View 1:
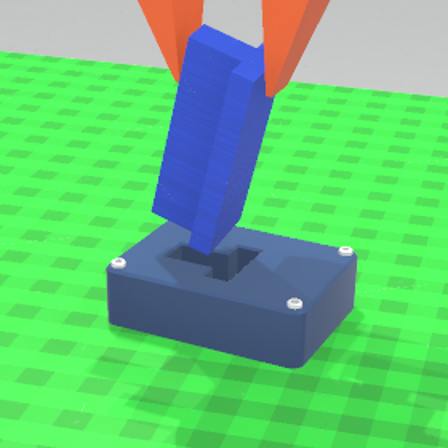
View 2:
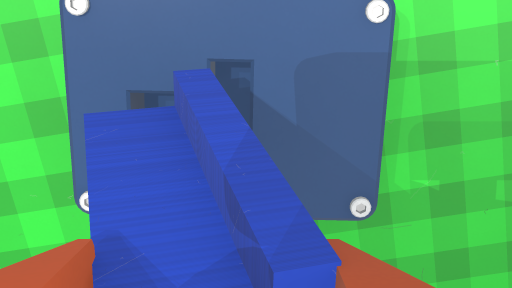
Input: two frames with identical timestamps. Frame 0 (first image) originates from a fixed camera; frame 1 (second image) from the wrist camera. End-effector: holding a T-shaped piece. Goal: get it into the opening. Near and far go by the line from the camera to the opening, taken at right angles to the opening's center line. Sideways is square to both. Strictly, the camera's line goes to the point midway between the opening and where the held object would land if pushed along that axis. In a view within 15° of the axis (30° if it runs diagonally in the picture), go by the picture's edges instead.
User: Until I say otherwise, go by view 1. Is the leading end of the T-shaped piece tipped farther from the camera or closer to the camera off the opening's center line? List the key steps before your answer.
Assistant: If it were straight, the T-shaped piece would be seen about 67° from end-on
It's seen about 53° from end-on
Its rear end leans 67 - 53 = 14° closer to the camera, so its leading end points farther from the camera
Answer: Farther

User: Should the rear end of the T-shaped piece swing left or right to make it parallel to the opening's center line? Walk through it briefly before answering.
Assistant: Leading end at (191, 220)
50 mm back along its center line: (215, 122)
If it were straight, that would be at (191, 105)
The difference has a component of 24.0 px right
At about 2.48 px/mm, that's 24.0 / 2.48 = 9.7 mm
Its rear end leans asin(9.7 / 50) = 11° that way, so its leading end points left
Answer: Left

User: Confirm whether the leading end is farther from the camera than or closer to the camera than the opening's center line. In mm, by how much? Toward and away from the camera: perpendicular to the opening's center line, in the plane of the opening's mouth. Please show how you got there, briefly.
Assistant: View 1: leading end at (191, 220), opening at (208, 257)
View 2: leading end at (150, 131), opening at (190, 120)
Let g be the gap along the axis, d the offset away from view 1's camera, and s the offset to the right in view 1
s ≈ -7.6 mm
In view 1 it looks 15.3 mm out along the axis: 0.91 g + 0.42 d = 15.3
In view 2 it looks 6.7 mm out along the axis: 0.28 g - 0.63 d - 0.72 s = 6.7
Solving: g = 14.7 mm, d = 4.6 mm
Answer: Farther, 4.6 mm
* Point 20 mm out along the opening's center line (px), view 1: (209, 213)
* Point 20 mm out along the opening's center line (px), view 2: (181, 141)
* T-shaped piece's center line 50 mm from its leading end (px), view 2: (182, 238)
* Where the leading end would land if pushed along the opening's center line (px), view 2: (159, 117)
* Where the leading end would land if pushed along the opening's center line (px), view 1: (191, 252)
